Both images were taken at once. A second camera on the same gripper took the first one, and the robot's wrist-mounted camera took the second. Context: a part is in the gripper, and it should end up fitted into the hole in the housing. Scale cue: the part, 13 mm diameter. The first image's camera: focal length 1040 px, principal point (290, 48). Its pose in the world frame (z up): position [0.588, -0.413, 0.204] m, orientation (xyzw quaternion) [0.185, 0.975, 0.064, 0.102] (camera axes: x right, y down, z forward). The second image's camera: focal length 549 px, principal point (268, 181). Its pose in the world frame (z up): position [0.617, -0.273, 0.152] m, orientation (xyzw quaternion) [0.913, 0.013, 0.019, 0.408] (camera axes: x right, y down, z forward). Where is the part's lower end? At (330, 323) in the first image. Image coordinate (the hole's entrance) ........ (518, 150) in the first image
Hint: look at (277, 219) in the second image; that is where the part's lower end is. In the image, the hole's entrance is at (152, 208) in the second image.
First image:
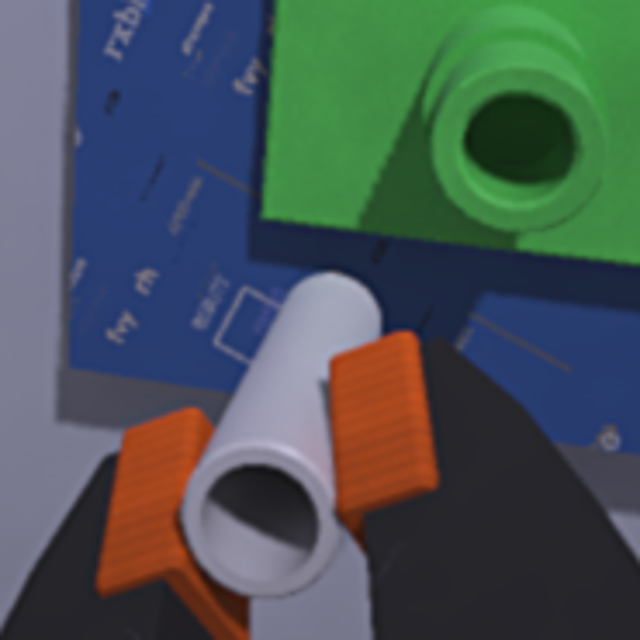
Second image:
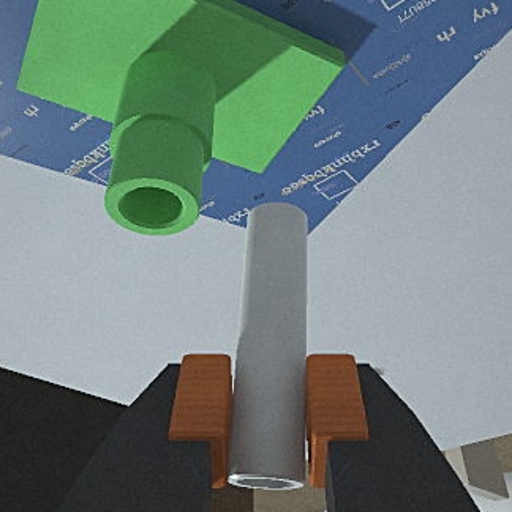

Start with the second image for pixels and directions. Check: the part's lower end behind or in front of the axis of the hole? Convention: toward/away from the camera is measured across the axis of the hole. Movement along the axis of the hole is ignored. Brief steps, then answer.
The second image: tip at (277, 219), hole at (152, 208)
The first image: tip at (330, 323), hole at (518, 150)
Let g be the gap along the axis, d the offset away from the second image's camera, and s the offset to the right in the second image
s ≈ 28.5 mm
In the second image it looks -1.4 mm out along the axis: 0.78 g + 0.61 d - 0.08 s = -1.4
In the first image it looks 19.1 mm out along the axis: 0.26 g - 0.96 d + 0.14 s = 19.1
Solving: g = 11.1 mm, d = -12.7 mm
Answer: in front

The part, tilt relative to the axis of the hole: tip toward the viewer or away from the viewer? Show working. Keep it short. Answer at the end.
If it were straight, the part would be seen about 52° from end-on
It's seen about 58° from end-on
Its back end leans 58 - 52 = 6° away from the viewer, so its tip points toward the viewer
Answer: toward

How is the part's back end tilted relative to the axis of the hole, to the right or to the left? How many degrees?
left, 3°

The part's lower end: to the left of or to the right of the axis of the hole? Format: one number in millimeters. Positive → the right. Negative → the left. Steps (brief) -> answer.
Tip at (277, 219), hole at (152, 208)
Gap along the axis ≈ 11.2 mm
Pushed straight in, it lands at (275, 180)
Its miss has a component of 121.5 px to the right
Scale that way ≈ 4.26 px/mm
Offset = 121.5 / 4.26 = 28.5 mm
Answer: 28.5

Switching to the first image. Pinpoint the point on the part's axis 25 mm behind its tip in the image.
(303, 398)

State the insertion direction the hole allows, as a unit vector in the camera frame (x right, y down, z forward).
[0.18, -0.16, 0.97]

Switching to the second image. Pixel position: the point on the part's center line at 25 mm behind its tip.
(272, 330)

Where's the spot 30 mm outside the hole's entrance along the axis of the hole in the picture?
(135, 322)

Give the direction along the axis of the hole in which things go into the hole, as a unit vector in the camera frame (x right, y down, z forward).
[-0.02, -0.75, 0.67]

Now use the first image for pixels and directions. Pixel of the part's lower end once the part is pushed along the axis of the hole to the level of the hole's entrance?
(341, 289)

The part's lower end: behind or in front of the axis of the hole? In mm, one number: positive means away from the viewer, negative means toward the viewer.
23.5

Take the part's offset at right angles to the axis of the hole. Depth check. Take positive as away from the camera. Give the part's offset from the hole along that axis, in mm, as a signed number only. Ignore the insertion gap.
+23.5
